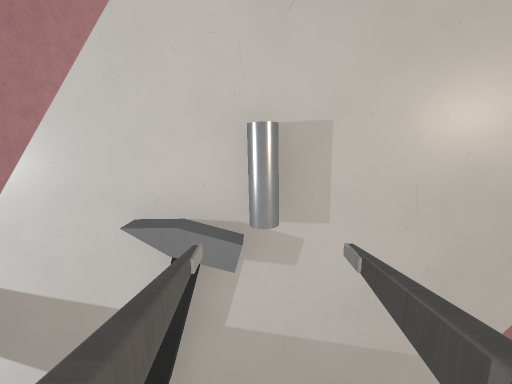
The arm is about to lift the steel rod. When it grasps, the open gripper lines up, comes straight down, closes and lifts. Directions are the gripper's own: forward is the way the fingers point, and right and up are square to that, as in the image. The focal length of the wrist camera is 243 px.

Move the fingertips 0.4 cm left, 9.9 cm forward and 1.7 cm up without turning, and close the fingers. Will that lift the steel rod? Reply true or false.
true
